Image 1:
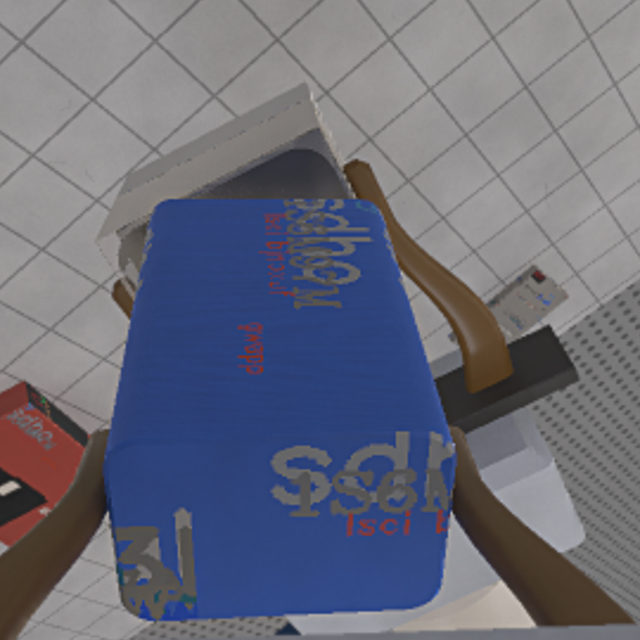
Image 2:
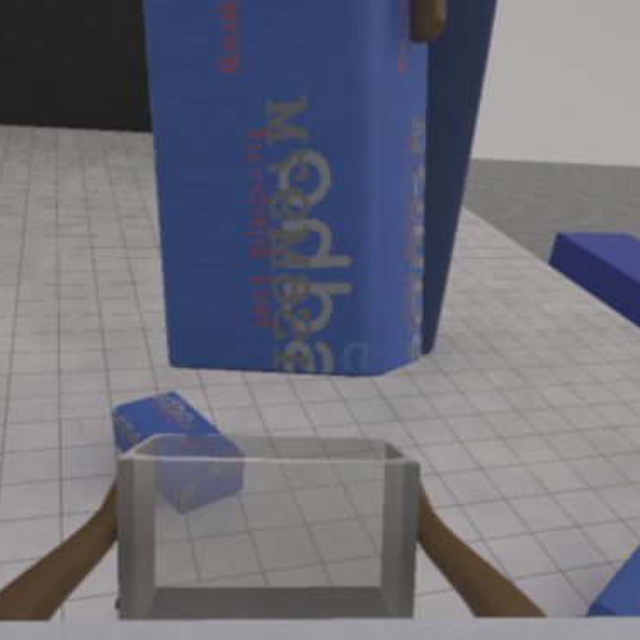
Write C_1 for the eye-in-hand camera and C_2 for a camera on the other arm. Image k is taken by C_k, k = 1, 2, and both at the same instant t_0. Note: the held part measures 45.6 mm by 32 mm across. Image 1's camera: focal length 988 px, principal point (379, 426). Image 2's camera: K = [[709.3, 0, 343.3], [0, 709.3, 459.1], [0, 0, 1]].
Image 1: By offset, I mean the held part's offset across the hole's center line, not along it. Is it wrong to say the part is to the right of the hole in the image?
No

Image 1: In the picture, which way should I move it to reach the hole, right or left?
left

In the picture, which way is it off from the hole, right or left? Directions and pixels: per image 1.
right

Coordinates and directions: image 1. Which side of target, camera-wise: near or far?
Near.

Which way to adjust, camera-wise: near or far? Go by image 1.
Far.

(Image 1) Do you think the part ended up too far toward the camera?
Yes

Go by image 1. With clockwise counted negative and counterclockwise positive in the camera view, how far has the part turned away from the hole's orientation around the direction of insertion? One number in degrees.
-28°

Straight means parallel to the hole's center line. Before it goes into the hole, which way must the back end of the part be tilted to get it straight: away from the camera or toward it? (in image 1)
The back end must be tilted 7° toward the camera.

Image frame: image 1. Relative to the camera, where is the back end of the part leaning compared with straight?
Away from the camera
